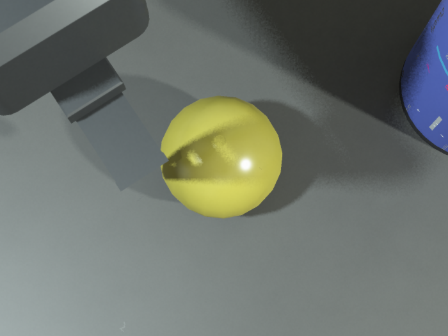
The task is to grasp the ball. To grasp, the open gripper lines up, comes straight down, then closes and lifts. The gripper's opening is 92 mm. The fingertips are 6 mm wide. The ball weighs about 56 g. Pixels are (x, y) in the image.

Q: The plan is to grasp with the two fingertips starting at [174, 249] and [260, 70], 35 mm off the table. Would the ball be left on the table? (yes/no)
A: no
